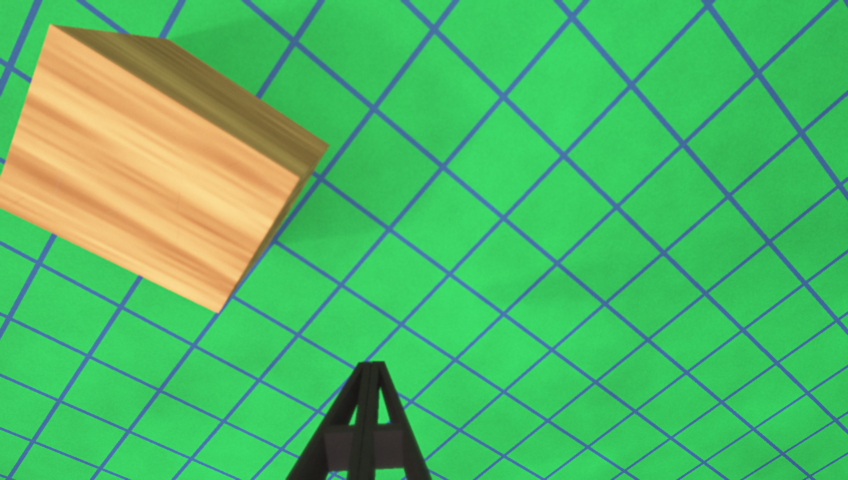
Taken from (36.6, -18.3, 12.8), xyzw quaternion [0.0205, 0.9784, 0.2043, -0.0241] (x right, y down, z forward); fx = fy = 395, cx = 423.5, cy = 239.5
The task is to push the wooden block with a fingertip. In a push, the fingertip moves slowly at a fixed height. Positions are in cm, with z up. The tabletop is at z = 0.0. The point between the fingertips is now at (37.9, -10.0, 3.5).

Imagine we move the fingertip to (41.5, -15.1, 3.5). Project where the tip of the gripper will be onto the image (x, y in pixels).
(208, 218)

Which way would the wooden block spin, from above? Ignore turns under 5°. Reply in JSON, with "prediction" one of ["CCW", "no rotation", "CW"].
{"prediction": "no rotation"}

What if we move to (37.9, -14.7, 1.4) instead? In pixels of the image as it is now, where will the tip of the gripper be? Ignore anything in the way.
(363, 198)

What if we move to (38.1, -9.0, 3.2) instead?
(370, 388)

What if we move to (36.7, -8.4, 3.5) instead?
(414, 407)

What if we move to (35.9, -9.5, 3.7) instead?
(439, 385)
